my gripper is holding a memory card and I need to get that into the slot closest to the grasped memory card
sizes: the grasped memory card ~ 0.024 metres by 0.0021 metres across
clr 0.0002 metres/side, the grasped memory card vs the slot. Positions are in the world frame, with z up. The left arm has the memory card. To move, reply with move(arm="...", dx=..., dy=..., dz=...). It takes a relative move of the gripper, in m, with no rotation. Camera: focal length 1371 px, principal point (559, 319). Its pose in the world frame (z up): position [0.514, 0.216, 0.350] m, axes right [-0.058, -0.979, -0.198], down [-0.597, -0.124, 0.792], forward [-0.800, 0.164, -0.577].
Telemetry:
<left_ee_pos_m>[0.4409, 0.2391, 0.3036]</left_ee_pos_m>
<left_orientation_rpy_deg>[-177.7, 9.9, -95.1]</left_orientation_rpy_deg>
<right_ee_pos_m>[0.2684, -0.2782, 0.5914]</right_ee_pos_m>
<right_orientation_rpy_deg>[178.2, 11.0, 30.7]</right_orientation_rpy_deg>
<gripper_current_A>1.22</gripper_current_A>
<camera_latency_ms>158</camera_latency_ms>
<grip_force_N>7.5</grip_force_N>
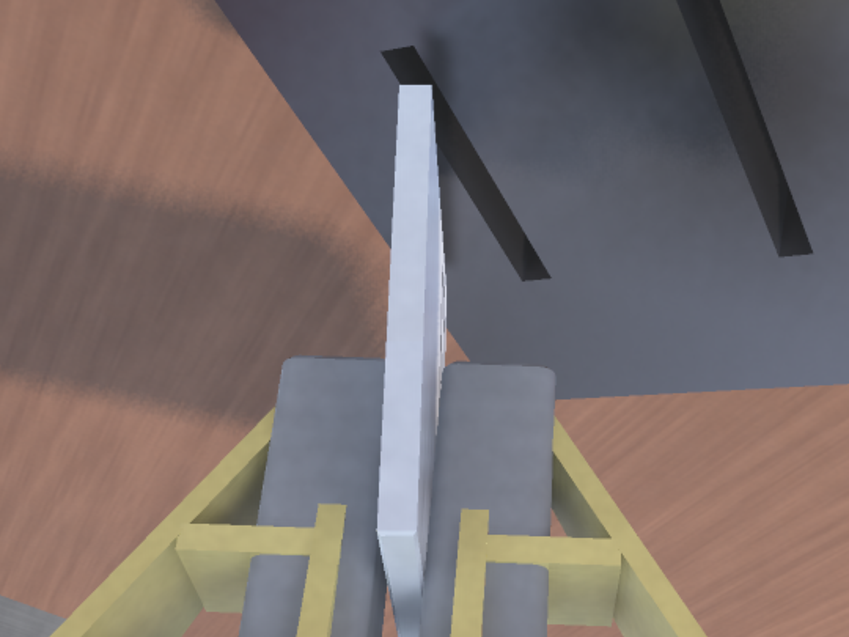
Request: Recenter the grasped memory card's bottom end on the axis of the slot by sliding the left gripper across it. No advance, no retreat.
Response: move(arm="left", dx=0.0009, dy=-0.0032, dz=0.0000)
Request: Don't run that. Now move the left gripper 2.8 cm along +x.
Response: move(arm="left", dx=0.0280, dy=0.0000, dz=0.0000)
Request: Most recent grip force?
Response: 7.5 N
